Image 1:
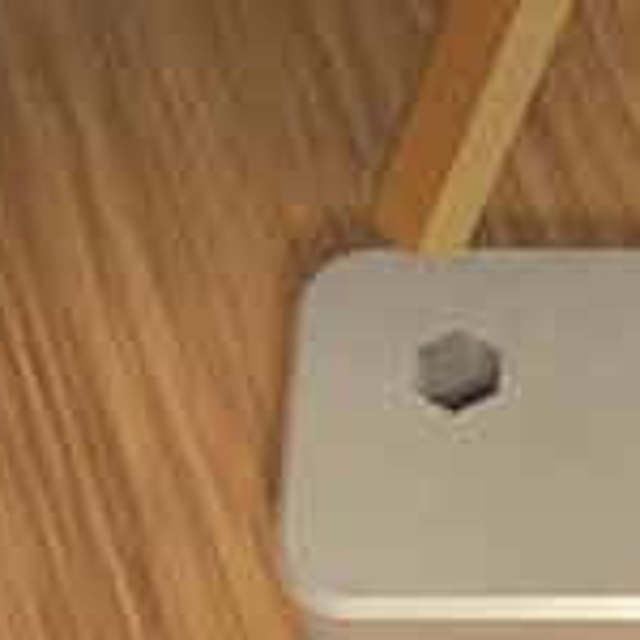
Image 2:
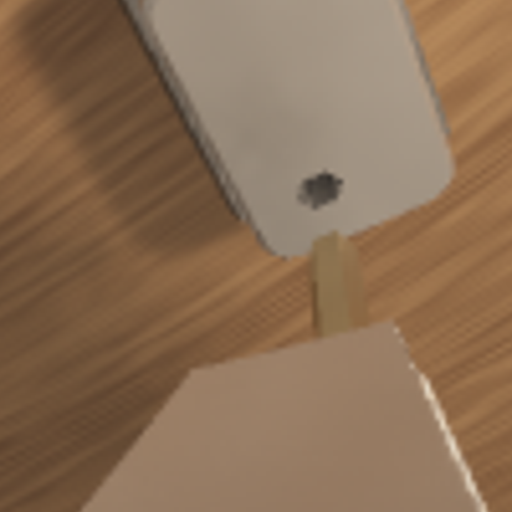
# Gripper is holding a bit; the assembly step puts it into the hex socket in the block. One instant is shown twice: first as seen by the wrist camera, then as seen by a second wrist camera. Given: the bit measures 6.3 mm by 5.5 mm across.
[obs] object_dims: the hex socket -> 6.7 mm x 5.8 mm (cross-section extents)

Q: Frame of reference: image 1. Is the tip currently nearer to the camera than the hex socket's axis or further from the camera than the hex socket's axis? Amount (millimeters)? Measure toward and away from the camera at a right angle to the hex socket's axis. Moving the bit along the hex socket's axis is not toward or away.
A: Further, 1.3 mm

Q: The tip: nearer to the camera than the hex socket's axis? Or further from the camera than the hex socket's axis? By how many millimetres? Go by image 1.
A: Further, 1.3 mm

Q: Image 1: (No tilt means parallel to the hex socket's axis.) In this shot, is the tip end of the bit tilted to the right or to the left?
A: It's tilted to the left.

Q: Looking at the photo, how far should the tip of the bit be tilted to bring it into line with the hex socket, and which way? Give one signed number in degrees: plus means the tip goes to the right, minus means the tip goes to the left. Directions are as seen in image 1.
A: 29.4°

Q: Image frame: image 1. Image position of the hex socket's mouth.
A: (457, 370)

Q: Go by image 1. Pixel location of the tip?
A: (416, 221)

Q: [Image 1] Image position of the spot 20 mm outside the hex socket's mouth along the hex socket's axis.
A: (375, 121)

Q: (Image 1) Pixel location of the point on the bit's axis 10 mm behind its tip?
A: (466, 96)

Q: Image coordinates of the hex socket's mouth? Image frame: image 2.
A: (319, 190)

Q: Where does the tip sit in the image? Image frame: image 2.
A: (332, 253)

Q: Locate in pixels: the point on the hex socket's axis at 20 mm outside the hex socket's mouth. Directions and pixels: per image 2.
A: (361, 298)

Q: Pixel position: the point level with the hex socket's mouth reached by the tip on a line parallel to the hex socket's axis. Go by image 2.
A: (310, 194)

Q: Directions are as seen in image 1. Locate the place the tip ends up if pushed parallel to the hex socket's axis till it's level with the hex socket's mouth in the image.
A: (459, 353)

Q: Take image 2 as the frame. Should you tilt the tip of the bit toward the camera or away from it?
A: toward

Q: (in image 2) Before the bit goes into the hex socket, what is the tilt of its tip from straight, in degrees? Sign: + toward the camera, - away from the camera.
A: -30.2°
